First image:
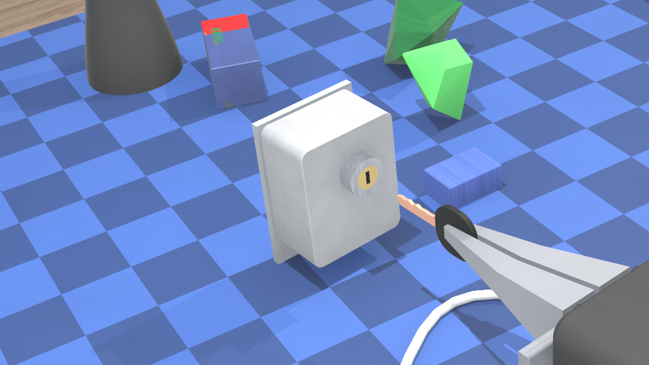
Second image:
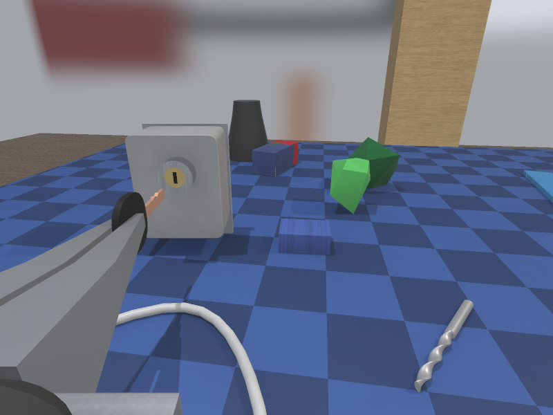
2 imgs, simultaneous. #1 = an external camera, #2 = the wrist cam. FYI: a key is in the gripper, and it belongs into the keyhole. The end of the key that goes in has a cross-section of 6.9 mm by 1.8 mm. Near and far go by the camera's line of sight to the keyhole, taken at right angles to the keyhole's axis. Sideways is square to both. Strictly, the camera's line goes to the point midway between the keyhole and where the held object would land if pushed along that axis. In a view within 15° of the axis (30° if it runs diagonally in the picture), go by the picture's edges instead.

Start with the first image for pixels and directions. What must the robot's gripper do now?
It's lined up and straight, so push it straight in.
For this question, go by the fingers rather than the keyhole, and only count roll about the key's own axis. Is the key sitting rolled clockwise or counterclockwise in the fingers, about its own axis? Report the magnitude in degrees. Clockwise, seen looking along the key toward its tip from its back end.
0°
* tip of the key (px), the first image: x=398, y=196
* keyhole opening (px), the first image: x=367, y=177
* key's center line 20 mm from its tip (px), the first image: x=425, y=213
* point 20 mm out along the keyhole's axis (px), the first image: x=393, y=193
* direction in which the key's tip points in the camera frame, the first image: [-0.60, -0.39, 0.70]
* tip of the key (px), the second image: x=162, y=190
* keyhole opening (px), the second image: x=175, y=177
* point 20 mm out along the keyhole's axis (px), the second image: x=164, y=188
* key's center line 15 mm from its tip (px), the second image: x=153, y=201
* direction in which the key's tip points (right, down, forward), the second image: [0.00, -0.38, 0.92]
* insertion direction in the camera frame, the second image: [0.00, -0.38, 0.92]
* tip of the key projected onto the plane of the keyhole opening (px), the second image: x=175, y=177
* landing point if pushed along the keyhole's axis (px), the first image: x=367, y=177
